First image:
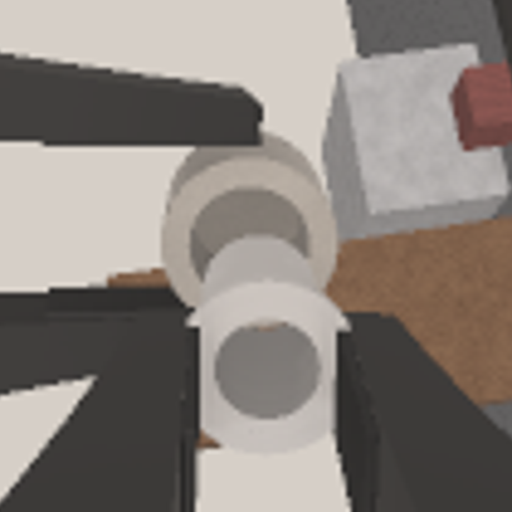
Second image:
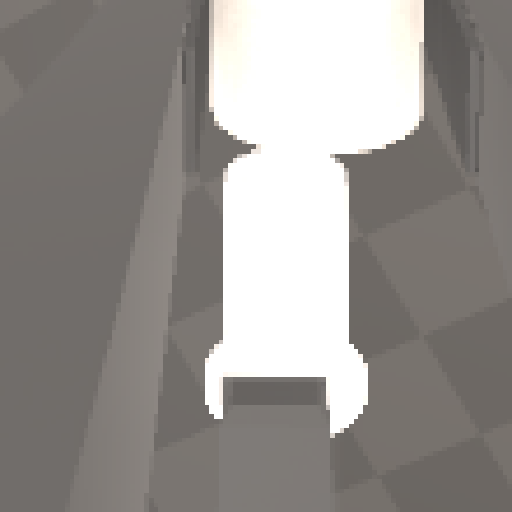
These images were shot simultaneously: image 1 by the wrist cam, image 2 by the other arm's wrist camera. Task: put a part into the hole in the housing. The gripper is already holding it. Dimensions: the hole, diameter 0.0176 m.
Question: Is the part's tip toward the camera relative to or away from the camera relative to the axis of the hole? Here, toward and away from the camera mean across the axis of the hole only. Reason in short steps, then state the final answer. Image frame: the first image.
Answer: The first image: tip at x=259, y=289, hole at x=249, y=245
The second image: tip at x=286, y=174, hole at x=316, y=110
Let g be the gap along the axis, d the offset away from the first image's camera, and s the offset to the right in the first image
s ≈ 0.7 mm
In the first image it looks 6.1 mm out along the axis: 0.28 g + 0.96 d - 0.01 s = 6.1
In the second image it looks 7.7 mm out along the axis: 0.92 g - 0.03 d - 0.38 s = 7.7
Solving: g = 8.8 mm, d = 3.8 mm
=> away

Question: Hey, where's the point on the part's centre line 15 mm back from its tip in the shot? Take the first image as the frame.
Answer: x=263, y=328

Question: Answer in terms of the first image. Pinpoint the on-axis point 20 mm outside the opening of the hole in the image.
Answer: x=253, y=289

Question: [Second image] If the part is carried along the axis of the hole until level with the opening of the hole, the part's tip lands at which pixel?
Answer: x=286, y=107

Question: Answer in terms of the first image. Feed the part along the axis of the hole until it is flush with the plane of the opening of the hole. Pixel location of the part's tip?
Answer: x=257, y=270
